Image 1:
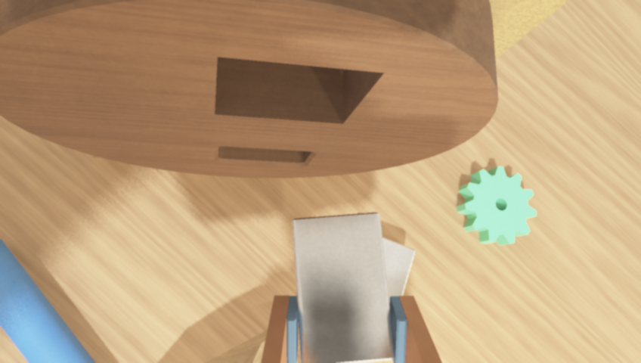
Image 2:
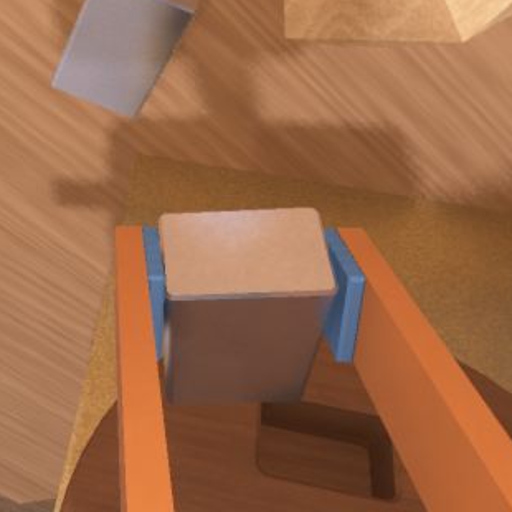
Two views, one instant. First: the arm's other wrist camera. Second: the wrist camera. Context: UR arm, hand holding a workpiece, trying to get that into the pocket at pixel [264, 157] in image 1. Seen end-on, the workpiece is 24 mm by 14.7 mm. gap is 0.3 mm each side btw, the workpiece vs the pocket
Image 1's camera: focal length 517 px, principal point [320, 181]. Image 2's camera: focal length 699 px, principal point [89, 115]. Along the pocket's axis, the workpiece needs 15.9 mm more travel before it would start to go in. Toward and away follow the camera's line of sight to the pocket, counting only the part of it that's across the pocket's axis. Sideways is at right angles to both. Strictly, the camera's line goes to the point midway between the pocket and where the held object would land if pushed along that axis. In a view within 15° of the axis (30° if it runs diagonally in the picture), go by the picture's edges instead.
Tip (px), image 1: [334, 219]
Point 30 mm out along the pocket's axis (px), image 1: [261, 268]
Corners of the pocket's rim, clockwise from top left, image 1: [219, 146], [314, 152], [303, 166], [217, 161]
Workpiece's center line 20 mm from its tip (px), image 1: [341, 291]
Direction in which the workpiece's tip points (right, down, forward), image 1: [-0.08, -0.97, 0.24]
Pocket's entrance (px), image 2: [326, 442]
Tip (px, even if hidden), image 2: [229, 363]
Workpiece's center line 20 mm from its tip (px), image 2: [236, 310]
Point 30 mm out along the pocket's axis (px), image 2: [370, 370]
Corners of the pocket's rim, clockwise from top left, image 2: [262, 390], [391, 416], [398, 500], [259, 469]
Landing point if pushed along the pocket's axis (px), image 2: [218, 400]
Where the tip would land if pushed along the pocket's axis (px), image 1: [334, 164]
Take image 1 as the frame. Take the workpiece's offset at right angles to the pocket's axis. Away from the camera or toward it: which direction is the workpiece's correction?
Toward the camera.
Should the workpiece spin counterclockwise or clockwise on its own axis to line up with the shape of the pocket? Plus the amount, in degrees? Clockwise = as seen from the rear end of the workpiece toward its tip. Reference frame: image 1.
11.8° clockwise
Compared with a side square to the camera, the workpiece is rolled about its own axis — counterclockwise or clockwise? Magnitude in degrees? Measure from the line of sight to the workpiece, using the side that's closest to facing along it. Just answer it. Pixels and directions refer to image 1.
2.7° clockwise
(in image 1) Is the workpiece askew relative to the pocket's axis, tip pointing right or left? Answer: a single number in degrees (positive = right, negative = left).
-4.7
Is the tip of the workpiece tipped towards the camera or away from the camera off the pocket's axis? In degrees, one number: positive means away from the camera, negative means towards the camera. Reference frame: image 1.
2.2
